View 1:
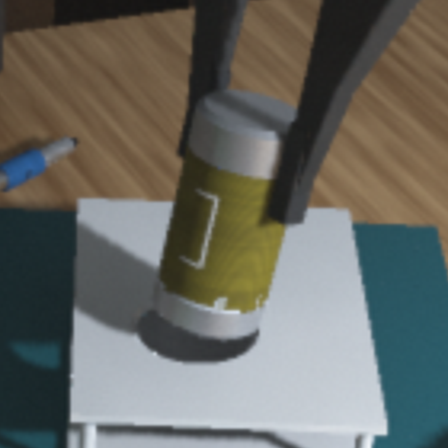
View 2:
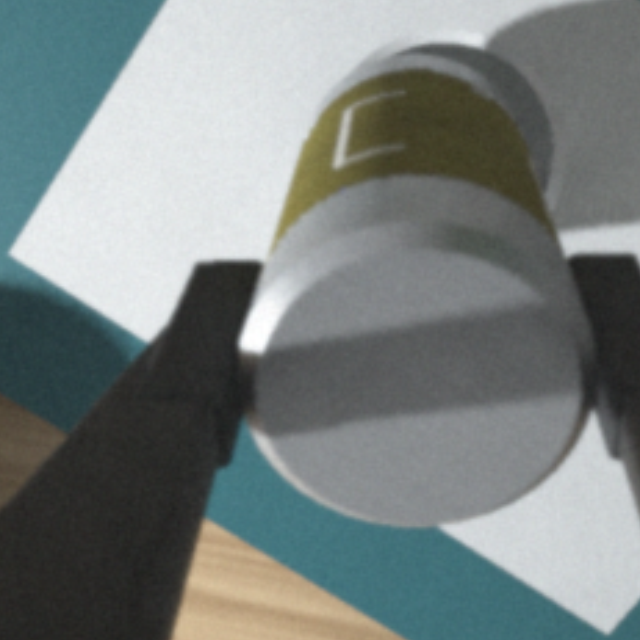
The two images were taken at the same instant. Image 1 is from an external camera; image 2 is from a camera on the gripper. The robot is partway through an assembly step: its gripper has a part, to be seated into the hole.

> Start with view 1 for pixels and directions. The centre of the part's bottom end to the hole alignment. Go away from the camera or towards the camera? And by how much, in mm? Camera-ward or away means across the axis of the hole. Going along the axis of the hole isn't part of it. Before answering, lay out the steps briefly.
Leading end at (204, 315), hole at (194, 327)
Gap along the axis ≈ 7.3 mm
Pushed straight in, it lands at (203, 335)
Its miss has a component of 6.9 px towards the camera
Scale that way ≈ 1.71 px/mm
Offset = 6.9 / 1.71 = 4.0 mm
Final answer: away, 4.0 mm

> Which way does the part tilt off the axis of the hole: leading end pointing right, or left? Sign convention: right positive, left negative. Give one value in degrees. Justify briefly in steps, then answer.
Leading end at (204, 315)
50 mm back along its center line: (241, 169)
If it were straight, that would be at (217, 175)
The difference has a component of 22.9 px right
At about 3.33 px/mm, that's 22.9 / 3.33 = 6.9 mm
Its rear end leans asin(6.9 / 50) = 8° that way, so its leading end points left
Final answer: -8

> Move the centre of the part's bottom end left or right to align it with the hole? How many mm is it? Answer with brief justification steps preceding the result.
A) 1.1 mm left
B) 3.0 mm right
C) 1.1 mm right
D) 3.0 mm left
Leading end at (204, 315), hole at (194, 327)
Gap along the axis ≈ 7.3 mm
Pushed straight in, it lands at (203, 335)
Its miss has a component of 9.3 px right
Scale that way ≈ 3.14 px/mm
Offset = 9.3 / 3.14 = 3.0 mm
Final answer: D

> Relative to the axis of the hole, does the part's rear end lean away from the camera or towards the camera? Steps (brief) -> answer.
If it were straight, the part would be seen about 58° from end-on
It's seen about 65° from end-on
Its rear end leans 65 - 58 = 7° away from the camera, so its leading end points towards the camera
Final answer: away
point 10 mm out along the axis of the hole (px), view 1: (196, 301)
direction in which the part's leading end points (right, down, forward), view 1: [-0.18, 0.83, 0.52]
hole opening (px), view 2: (443, 156)
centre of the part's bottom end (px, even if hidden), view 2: (413, 161)
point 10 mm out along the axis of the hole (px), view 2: (445, 165)
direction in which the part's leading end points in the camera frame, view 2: [-0.01, -0.44, 0.90]
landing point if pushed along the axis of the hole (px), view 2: (413, 154)
